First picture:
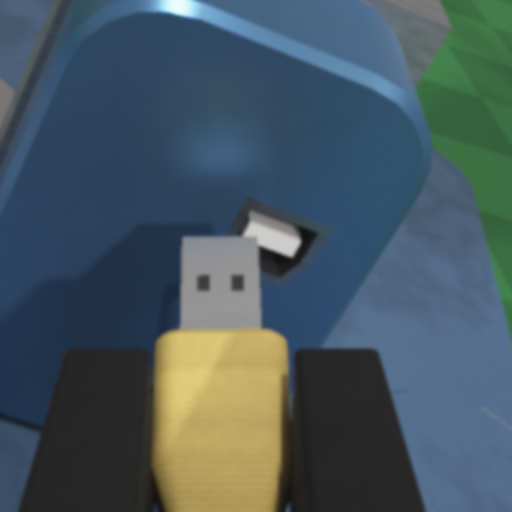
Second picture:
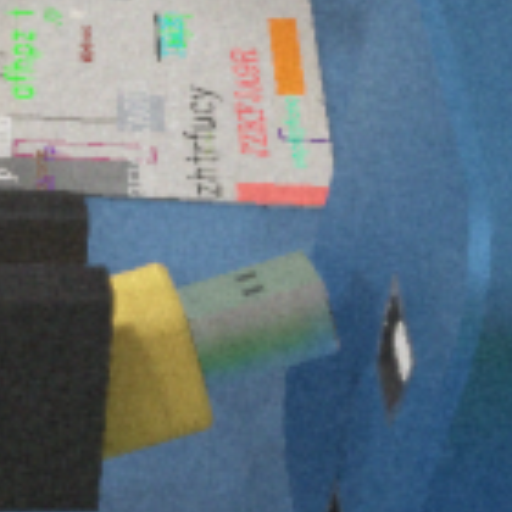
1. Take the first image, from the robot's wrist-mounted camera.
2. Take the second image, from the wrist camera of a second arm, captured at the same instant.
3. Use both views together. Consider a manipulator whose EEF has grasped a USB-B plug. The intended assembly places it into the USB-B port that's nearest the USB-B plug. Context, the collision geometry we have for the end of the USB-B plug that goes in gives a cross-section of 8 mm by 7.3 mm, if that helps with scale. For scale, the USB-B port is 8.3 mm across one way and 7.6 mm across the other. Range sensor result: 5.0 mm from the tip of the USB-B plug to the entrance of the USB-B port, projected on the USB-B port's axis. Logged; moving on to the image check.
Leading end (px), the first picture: [220, 253]
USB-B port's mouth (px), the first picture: [271, 245]
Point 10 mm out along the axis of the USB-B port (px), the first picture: [275, 305]
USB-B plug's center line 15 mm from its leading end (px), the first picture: [221, 387]
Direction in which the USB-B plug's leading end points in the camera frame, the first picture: [-0.01, -0.70, 0.72]
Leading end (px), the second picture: [323, 301]
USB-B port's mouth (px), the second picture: [393, 357]
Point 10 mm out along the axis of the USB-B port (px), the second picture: [274, 355]
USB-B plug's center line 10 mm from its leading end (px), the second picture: [211, 336]
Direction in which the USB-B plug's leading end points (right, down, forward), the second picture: [0.95, -0.29, -0.14]
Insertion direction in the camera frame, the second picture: [1.00, 0.02, -0.01]
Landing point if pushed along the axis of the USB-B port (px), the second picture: [381, 302]
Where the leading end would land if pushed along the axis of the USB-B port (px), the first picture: [220, 225]
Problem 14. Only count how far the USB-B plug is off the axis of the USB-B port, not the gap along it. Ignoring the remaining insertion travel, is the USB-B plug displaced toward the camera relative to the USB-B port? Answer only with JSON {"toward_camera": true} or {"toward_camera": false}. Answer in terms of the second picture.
{"toward_camera": false}
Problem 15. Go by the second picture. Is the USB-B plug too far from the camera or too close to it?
Too far from the camera, by 4.5 mm.
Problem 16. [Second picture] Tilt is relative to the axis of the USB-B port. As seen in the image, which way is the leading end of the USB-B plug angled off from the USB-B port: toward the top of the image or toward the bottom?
top
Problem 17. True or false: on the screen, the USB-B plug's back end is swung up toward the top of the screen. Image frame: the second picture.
False
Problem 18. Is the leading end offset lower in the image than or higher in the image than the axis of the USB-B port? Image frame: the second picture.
Higher
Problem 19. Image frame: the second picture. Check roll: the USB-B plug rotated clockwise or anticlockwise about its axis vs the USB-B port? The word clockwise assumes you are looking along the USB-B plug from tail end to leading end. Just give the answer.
Anticlockwise
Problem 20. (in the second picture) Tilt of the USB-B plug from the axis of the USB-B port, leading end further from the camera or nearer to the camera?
Nearer
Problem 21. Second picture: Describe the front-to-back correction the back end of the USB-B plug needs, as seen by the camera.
Leaning toward the camera
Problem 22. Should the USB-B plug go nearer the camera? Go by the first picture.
No
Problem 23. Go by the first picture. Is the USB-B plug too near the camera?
Yes
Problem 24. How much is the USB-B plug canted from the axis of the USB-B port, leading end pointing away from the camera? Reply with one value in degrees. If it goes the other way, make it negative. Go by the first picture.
-19
